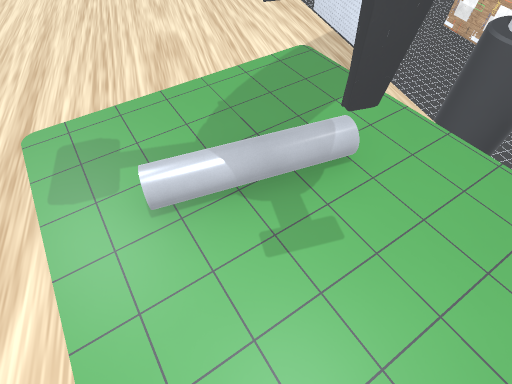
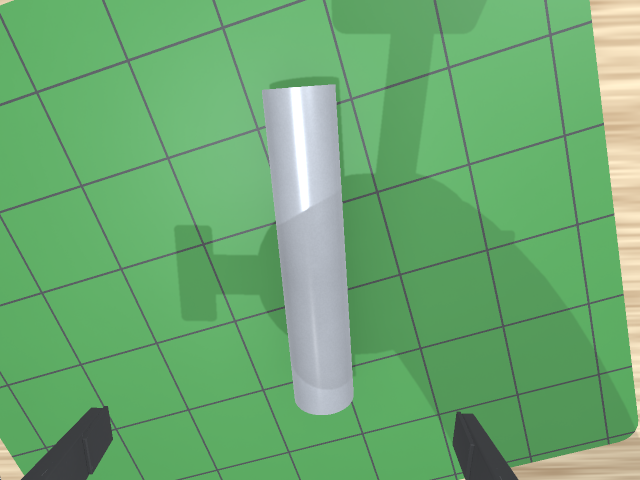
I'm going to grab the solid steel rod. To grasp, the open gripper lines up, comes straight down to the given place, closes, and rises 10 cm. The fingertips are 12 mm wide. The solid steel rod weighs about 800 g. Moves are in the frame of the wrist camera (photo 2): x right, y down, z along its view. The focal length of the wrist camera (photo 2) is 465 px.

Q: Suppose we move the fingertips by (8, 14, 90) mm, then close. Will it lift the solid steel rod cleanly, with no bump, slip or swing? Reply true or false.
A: false

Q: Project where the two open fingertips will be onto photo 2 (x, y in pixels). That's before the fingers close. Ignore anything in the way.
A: (207, 379) and (418, 383)

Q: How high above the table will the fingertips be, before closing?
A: 15 mm

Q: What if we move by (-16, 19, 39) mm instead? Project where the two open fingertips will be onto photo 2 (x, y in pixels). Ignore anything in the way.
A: (114, 432) and (383, 436)

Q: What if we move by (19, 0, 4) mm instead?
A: (176, 418) and (510, 423)

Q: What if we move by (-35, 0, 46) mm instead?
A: (75, 377) and (334, 381)

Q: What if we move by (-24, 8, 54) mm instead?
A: (112, 392) and (360, 396)

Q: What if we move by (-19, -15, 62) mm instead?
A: (131, 332) and (369, 336)

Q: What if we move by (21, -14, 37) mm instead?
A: (208, 348) and (480, 353)
